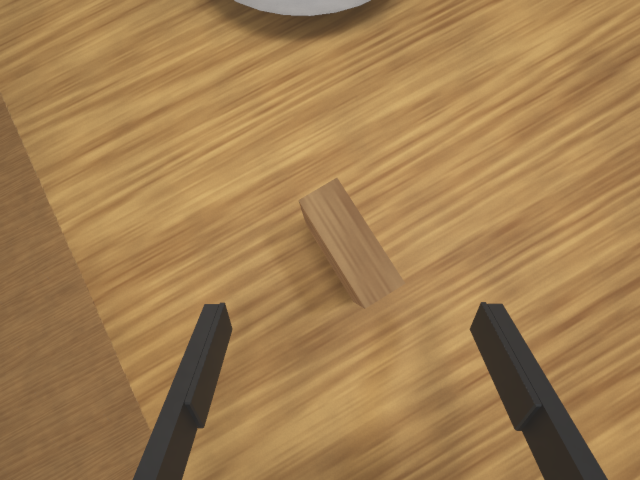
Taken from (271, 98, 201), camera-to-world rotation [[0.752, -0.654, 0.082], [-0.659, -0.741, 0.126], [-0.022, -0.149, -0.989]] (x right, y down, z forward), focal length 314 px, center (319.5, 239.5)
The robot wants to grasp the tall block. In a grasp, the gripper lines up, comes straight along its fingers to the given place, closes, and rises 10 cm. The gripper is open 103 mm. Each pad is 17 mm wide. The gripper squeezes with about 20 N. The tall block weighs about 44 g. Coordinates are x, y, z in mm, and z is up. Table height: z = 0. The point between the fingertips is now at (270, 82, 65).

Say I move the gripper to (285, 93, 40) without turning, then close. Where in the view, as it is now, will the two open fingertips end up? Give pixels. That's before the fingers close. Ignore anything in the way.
(254, 275) and (457, 275)

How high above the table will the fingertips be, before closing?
40 mm

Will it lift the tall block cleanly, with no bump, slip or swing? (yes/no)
yes
